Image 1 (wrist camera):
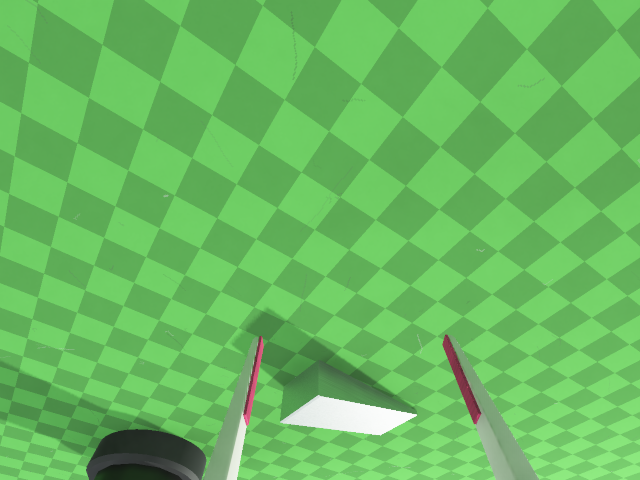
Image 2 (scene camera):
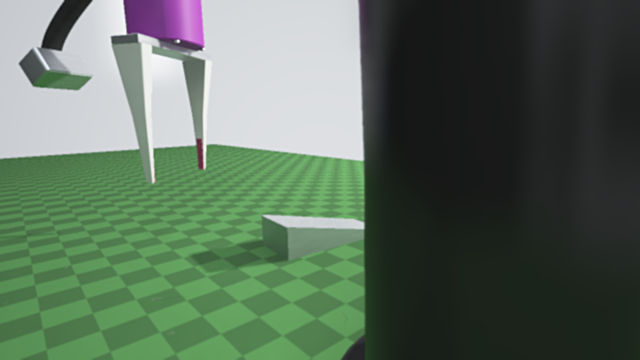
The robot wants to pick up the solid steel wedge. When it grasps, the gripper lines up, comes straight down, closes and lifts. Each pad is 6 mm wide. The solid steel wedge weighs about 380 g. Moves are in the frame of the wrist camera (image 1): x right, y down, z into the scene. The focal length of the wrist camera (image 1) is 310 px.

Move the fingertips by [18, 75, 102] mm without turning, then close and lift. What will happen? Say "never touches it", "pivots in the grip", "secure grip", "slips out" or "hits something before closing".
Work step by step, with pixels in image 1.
Open fingertips: [315, 401] and [410, 401]
Their height above the table: 5 mm
Way in: a finger hits the solid steel wedge at [310, 421].
Answer: hits something before closing

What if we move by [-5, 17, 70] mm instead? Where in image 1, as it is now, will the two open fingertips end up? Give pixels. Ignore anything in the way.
[276, 331] and [387, 330]
